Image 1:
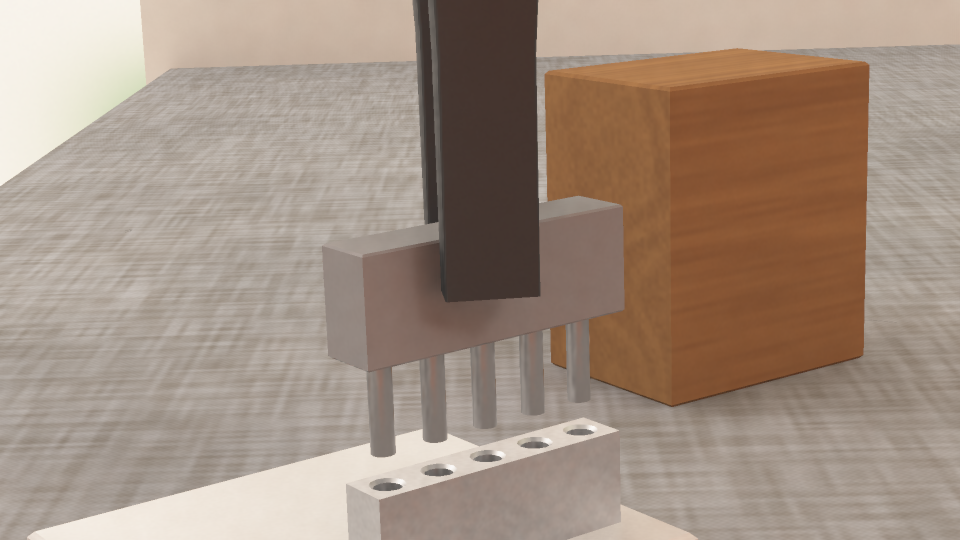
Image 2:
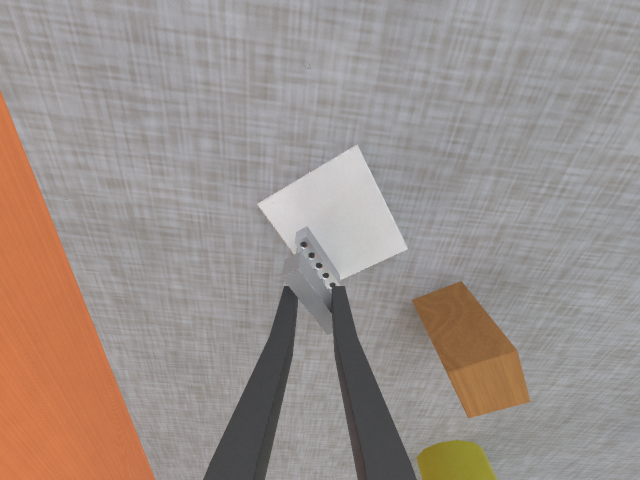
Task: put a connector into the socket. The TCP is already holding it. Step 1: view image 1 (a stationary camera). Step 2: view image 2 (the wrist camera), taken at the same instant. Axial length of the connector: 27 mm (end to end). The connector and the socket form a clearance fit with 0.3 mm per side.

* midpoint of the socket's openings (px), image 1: (487, 456)
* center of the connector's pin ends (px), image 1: (485, 425)
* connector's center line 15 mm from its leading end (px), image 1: (481, 314)
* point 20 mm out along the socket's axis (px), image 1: (483, 310)
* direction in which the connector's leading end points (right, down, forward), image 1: [0.03, 0.97, 0.24]
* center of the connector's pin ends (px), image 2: (315, 270)
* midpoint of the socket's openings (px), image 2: (319, 266)
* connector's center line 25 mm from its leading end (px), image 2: (314, 301)
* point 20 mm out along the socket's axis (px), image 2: (319, 288)
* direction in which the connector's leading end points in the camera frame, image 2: [0.00, -0.46, 0.89]
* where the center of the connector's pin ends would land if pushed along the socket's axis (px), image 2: (315, 265)
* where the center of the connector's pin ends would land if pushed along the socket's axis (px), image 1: (486, 461)

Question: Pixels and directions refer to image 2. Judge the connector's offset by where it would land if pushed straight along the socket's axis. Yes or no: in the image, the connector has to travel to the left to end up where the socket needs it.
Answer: No

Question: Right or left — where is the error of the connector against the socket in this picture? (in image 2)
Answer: Left

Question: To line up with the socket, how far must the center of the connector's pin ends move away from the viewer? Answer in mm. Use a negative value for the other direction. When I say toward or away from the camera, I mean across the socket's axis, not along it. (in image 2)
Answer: +0.4

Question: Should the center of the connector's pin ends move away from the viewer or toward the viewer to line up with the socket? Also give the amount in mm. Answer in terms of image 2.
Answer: away, 0.4 mm

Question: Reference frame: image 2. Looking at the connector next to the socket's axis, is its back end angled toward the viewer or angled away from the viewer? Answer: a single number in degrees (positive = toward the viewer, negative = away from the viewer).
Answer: 0

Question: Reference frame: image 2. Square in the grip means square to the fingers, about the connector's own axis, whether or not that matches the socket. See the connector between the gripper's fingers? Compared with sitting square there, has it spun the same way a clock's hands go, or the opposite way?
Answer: It has spun the opposite way to a clock's hands, by 30°.

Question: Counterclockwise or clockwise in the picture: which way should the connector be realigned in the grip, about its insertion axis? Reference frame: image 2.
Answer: clockwise

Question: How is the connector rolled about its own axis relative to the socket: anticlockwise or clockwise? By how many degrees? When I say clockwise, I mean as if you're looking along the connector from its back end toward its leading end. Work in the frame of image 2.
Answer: 0 degrees
